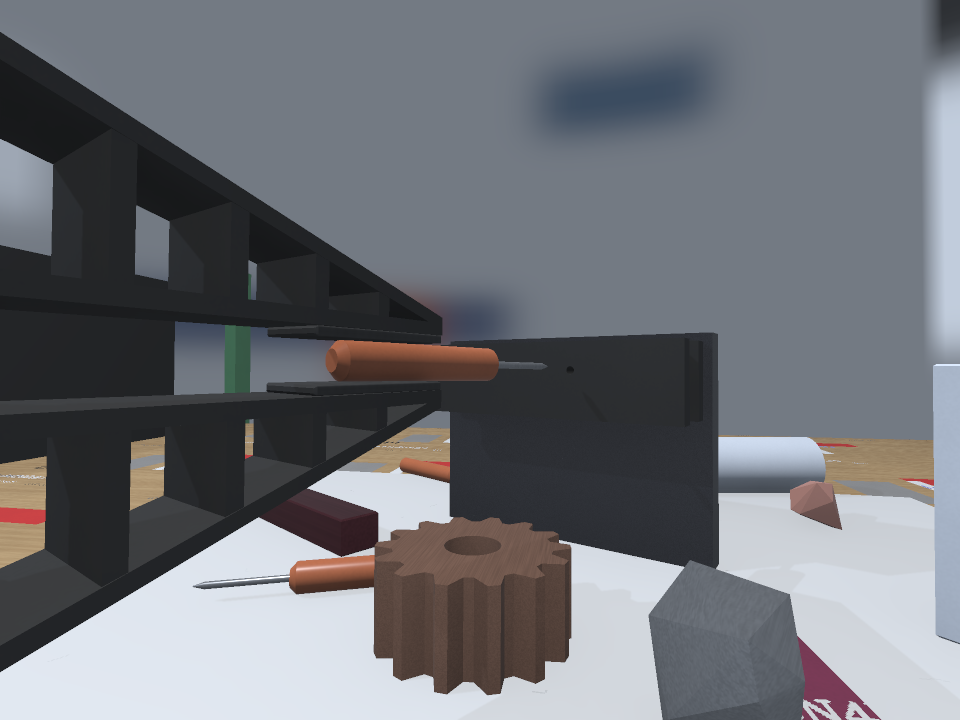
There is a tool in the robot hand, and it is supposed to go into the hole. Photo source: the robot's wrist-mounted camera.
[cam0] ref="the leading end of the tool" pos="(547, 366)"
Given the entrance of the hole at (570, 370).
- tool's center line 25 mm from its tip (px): (495, 364)
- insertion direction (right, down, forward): [0.58, 0.02, 0.82]
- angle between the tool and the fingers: 10 degrees
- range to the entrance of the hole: 17.7 cm
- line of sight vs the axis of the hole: 25 degrees
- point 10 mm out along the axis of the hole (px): (556, 370)
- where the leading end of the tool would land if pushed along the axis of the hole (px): (560, 366)
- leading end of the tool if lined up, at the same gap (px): (557, 370)

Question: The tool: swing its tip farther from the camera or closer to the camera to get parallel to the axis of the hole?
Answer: farther

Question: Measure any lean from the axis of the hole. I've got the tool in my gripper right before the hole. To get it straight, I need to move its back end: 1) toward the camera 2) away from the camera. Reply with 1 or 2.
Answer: 1

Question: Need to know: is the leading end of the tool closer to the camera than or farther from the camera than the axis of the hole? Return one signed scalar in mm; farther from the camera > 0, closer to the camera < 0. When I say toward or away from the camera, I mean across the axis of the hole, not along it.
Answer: 3.7

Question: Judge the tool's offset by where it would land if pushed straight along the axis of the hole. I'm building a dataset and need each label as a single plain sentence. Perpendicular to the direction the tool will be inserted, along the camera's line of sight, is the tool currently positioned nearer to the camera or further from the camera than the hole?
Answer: It is positioned further from the camera.
